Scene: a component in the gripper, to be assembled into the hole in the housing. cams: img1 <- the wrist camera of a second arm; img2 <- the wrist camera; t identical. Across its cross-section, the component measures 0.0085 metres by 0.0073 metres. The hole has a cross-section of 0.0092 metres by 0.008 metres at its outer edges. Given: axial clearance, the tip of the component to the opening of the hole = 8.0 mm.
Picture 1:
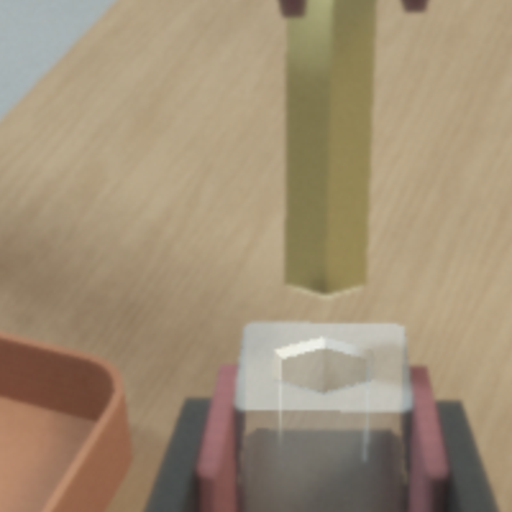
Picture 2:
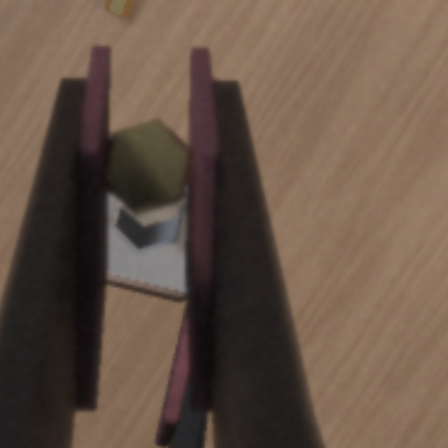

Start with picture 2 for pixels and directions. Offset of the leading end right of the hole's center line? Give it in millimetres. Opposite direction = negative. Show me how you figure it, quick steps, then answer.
Leading end at (151, 192), hole at (147, 212)
Gap along the axis ≈ 8.0 mm
Pushed straight in, it lands at (150, 200)
Its miss has a component of 3.1 px right
Scale that way ≈ 7.79 px/mm
Offset = 3.1 / 7.79 = 0.4 mm
=> 0.4

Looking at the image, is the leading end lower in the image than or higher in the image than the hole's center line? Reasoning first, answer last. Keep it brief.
Leading end at (151, 192), hole at (147, 212)
Gap along the axis ≈ 8.0 mm
Pushed straight in, it lands at (150, 200)
Its miss has a component of 12.1 px up in the image
Scale that way ≈ 7.93 px/mm
Offset = 12.1 / 7.93 = 1.5 mm
=> Higher

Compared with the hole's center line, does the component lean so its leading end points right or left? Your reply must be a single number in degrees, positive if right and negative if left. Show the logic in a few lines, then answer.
Leading end at (151, 192)
50 mm back along its center line: (147, 167)
If it were straight, that would be at (155, 115)
The difference has a component of 6.9 px left
At about 11.41 px/mm, that's 6.9 / 11.41 = 0.6 mm
Its rear end leans asin(0.6 / 50) = 1° that way, so its leading end points right
=> 1

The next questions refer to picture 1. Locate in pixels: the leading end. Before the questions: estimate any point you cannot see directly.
(325, 277)

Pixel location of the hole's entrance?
(323, 364)

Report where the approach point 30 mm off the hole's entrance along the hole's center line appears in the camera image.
(327, 48)

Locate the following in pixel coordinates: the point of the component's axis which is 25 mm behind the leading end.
(330, 17)

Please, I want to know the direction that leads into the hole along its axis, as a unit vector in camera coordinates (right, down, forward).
[-0.02, 0.94, 0.34]

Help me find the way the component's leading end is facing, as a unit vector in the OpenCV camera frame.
[-0.03, 0.90, 0.42]

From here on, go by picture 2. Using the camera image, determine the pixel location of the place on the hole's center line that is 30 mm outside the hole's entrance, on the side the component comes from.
(148, 178)

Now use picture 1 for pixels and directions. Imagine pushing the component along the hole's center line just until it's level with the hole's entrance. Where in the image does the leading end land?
(324, 356)
